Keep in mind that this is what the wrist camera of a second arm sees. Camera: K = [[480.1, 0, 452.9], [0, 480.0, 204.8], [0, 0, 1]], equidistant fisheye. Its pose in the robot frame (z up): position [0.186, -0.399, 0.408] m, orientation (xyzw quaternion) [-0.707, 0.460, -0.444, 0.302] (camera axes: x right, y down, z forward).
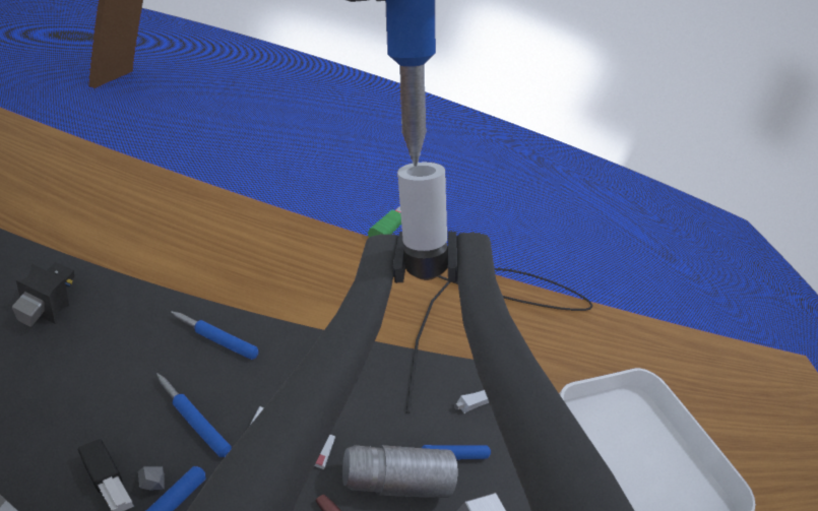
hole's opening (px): (421,170)
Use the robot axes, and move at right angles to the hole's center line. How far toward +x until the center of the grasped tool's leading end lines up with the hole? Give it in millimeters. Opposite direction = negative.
-2
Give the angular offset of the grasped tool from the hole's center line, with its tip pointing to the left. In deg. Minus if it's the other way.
0.9
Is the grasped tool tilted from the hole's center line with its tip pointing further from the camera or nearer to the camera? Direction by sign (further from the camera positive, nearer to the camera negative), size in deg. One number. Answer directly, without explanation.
1.8
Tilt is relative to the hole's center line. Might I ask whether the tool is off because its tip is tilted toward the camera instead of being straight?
No
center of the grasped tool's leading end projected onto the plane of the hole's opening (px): (415,166)
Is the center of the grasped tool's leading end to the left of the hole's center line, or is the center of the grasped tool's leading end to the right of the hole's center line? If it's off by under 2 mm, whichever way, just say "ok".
ok
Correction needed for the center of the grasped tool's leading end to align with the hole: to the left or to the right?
right
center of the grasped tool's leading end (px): (415,165)
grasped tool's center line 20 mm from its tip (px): (411,66)
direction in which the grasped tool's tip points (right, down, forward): [0.00, 0.88, 0.47]
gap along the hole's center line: 0 mm
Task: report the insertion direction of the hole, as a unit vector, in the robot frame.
[0.07, -0.36, -0.93]
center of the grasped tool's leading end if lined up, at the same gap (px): (421,170)
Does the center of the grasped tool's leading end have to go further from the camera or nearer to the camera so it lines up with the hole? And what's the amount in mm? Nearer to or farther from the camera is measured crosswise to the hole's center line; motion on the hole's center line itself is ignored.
3 mm nearer
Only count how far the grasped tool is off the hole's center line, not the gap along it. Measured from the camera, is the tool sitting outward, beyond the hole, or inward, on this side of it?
Outward
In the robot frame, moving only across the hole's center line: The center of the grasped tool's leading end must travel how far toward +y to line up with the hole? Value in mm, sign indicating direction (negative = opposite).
-2
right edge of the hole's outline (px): (436,170)
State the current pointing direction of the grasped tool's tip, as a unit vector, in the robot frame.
[0.09, -0.34, -0.94]
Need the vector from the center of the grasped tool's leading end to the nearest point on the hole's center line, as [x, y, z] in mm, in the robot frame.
[-2.3, -1.7, 0.5]
